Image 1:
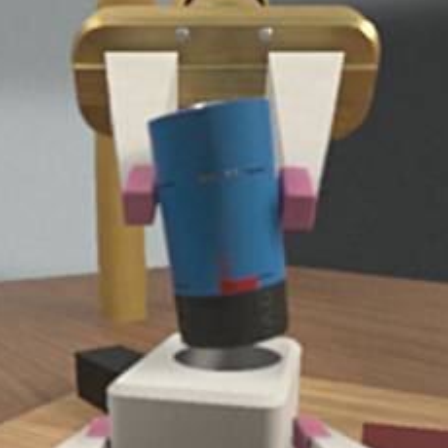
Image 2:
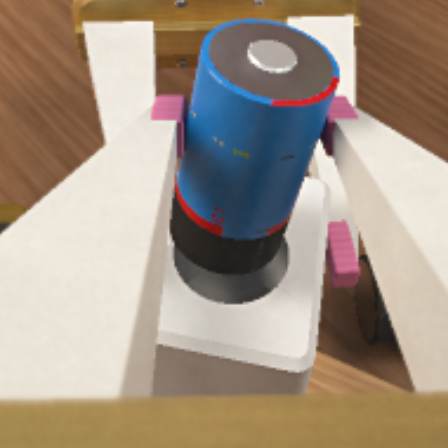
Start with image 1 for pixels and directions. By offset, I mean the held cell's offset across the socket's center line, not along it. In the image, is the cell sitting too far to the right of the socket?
Yes

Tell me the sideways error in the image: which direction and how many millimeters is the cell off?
Right, 2.1 mm

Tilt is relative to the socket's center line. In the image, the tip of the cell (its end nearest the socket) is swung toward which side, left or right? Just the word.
right

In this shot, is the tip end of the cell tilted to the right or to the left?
It's tilted to the right.

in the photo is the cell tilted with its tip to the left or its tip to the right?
right

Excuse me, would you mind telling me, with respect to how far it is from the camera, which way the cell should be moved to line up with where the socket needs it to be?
Farther from the camera

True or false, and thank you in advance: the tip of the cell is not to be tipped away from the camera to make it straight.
True

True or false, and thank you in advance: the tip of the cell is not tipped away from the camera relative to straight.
False
